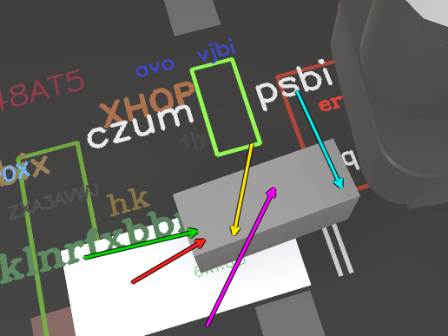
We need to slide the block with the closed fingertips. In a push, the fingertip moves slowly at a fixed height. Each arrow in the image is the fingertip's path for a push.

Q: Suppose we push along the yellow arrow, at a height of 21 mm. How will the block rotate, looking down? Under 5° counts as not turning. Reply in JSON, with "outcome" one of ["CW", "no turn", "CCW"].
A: {"outcome": "CCW"}
